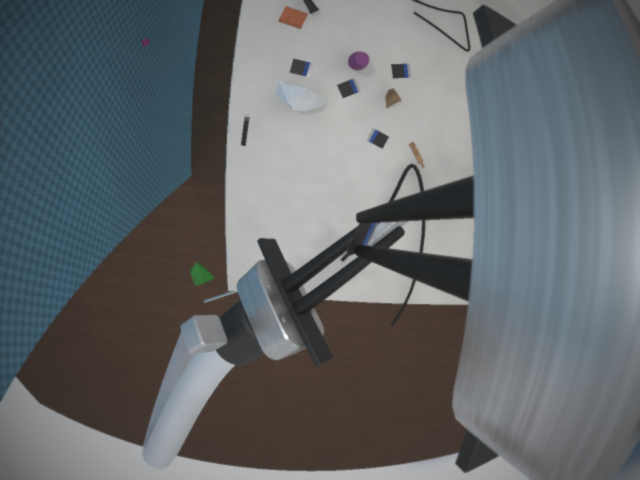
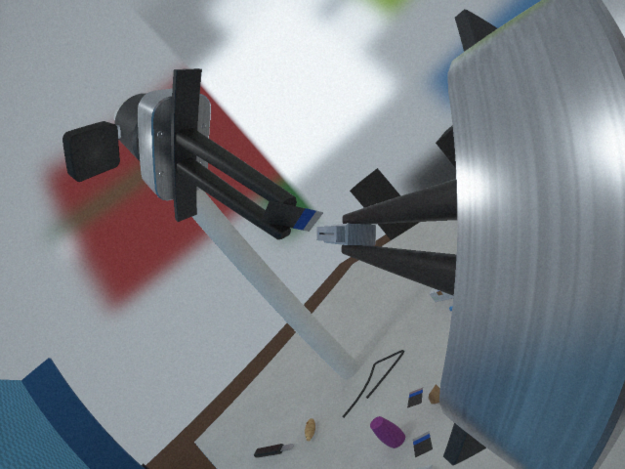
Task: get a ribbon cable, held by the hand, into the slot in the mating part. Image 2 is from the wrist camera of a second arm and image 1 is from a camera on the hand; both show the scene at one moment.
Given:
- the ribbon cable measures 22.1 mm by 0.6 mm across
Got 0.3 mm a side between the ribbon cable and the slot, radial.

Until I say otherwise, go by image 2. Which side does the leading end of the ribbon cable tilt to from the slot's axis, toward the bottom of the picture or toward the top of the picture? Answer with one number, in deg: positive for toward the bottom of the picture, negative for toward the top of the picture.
9

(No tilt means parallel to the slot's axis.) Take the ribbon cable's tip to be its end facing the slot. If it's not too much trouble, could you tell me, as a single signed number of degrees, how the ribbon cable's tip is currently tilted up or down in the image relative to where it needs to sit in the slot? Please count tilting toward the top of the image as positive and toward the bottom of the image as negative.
-9°

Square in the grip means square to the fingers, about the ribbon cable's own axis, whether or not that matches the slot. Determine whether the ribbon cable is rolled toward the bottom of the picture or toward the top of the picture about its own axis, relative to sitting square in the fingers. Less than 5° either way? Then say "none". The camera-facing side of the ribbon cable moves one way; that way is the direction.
down

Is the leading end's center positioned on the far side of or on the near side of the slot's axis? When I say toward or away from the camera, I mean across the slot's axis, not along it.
near side

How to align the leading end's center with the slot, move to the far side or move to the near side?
far side

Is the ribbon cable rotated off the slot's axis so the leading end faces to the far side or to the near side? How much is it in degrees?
2° to the near side

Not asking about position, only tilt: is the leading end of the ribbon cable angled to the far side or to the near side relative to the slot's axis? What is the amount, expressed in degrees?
2° to the near side

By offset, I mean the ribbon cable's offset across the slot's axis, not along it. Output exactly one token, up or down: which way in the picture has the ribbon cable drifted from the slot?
up

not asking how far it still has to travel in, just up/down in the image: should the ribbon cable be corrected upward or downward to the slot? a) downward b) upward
a

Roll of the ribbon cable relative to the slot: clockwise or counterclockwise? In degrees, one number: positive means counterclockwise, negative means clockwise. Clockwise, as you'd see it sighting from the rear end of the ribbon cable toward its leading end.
26

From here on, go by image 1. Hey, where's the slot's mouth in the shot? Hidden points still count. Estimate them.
(376, 225)

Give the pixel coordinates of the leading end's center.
(371, 235)

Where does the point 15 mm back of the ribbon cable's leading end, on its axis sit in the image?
(362, 238)

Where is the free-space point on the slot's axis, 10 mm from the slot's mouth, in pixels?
(368, 224)

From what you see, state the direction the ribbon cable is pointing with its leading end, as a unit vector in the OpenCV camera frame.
[0.55, -0.12, 0.82]

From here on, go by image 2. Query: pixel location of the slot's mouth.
(325, 233)

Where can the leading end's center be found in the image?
(315, 222)

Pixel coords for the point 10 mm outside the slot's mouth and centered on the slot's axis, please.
(309, 233)

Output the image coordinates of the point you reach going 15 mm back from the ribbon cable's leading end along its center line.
(289, 217)

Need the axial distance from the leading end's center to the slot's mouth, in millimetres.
7

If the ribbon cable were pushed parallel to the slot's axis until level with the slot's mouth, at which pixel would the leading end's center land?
(328, 222)

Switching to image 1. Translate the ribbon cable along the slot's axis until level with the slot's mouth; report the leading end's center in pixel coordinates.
(377, 235)

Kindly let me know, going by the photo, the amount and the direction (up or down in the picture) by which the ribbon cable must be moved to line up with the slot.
Up, 7 mm

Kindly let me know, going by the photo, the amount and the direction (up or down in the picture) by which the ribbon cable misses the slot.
Down, 7 mm
